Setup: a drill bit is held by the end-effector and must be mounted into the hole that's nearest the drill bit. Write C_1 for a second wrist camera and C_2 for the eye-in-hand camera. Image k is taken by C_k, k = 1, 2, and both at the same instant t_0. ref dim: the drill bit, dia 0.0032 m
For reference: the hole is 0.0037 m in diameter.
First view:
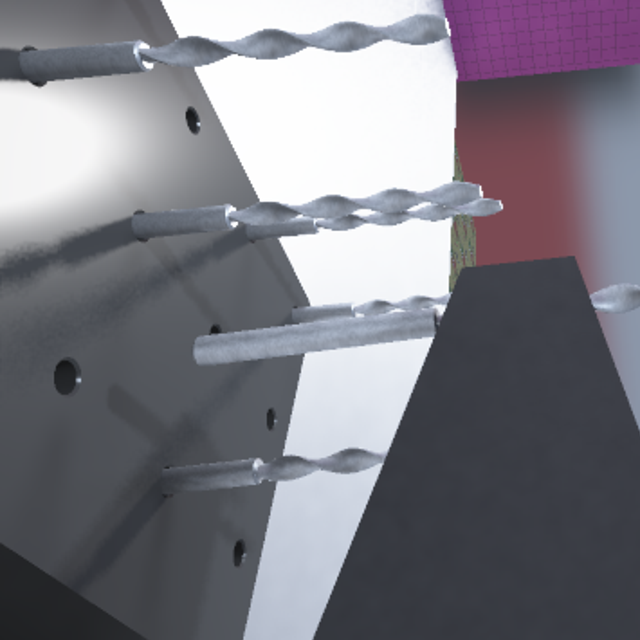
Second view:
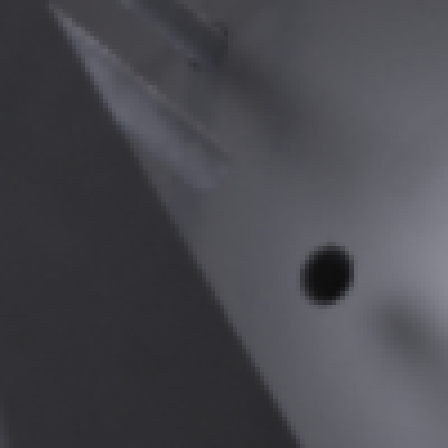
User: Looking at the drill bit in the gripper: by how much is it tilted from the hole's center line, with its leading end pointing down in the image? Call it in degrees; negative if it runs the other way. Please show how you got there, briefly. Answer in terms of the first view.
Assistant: Leading end at (198, 351)
30 mm back along its center line: (474, 317)
If it were straight, that would be at (474, 321)
The difference has a component of 4.8 px up in the image
At about 9.1 px/mm, that's 4.8 / 9.1 = 0.5 mm
Its rear end leans asin(0.5 / 30) = 1° that way, so its leading end points down in the image
=> +1

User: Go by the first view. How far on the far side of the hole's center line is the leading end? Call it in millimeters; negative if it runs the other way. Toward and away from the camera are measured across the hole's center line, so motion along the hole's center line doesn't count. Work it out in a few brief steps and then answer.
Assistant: The first view: leading end at (198, 351), hole at (68, 377)
The second view: leading end at (212, 168), hole at (326, 275)
Let g be the gap along the axis, d the offset away from the first view's camera, and s the offset downward in the first view
s ≈ -1.2 mm
In the first view it looks 11.5 mm out along the axis: 0.83 g + 0.56 d = 11.5
In the second view it looks -1.1 mm across the axis (down is positive): -0.96 d - 0.29 s = -1.1
Solving: g = 12.8 mm, d = 1.5 mm
=> +1.5

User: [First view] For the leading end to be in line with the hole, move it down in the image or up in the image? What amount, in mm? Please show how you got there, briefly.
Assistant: Leading end at (198, 351), hole at (68, 377)
Gap along the axis ≈ 12.9 mm
Pushed straight in, it lands at (77, 364)
Its miss has a component of 11.5 px up in the image
Scale that way ≈ 9.42 px/mm
Offset = 11.5 / 9.42 = 1.2 mm
=> down, 1.2 mm

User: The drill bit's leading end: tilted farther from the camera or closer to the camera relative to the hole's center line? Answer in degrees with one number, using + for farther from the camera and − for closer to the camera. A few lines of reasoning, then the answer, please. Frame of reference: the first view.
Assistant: If it were straight, the drill bit would be seen about 63° from end-on
It's seen about 64° from end-on
Its rear end leans 64 - 63 = 1° farther from the camera, so its leading end points closer to the camera
=> -1
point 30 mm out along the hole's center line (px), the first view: (352, 346)
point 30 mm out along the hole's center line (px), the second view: (51, 67)
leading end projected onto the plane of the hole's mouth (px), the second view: (319, 250)
